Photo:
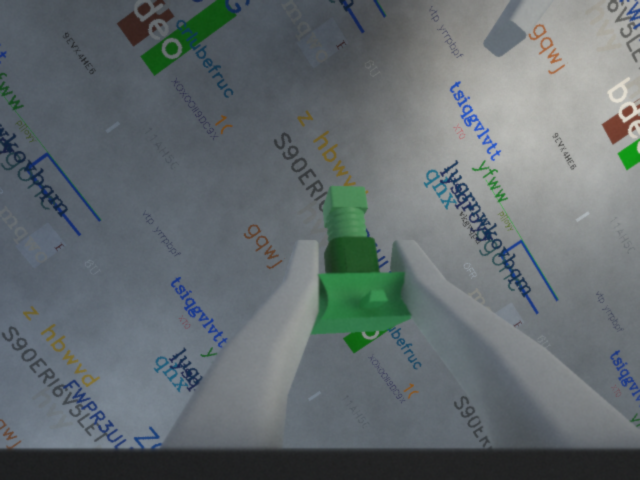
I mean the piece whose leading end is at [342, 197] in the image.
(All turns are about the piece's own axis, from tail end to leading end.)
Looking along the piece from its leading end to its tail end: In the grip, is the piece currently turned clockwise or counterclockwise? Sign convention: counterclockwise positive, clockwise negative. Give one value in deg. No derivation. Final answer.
9
